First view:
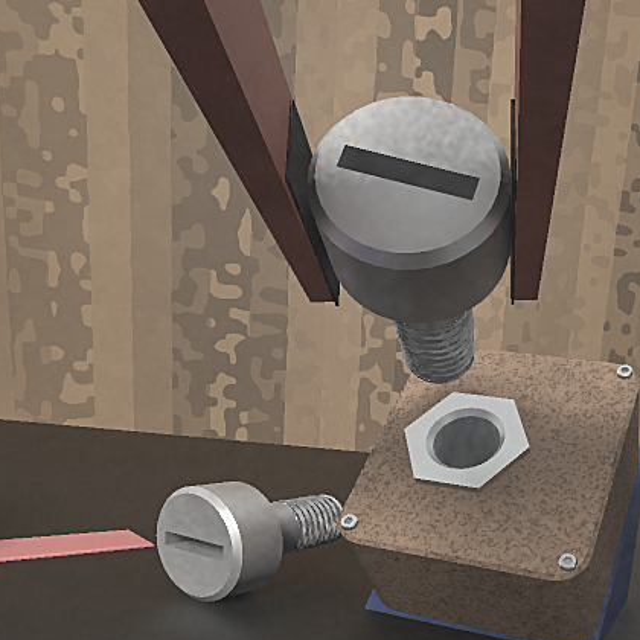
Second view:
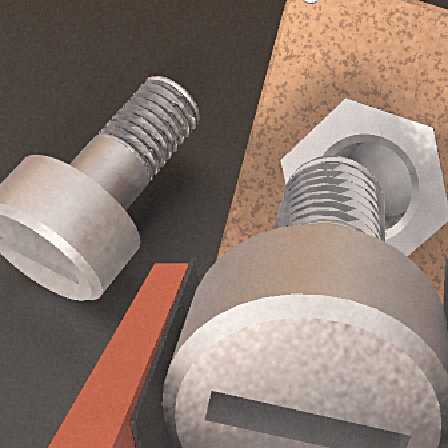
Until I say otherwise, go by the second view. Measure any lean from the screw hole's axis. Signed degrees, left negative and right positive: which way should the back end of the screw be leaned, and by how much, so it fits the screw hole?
-8°

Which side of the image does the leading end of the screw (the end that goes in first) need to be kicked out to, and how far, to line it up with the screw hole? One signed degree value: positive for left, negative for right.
-8°

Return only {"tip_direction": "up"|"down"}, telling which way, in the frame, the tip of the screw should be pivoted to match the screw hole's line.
{"tip_direction": "down"}

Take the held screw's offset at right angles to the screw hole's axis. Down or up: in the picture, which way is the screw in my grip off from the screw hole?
up

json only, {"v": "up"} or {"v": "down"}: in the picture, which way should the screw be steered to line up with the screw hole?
{"v": "down"}

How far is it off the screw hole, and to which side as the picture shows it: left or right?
0.6 mm to the left

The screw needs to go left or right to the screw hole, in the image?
Right
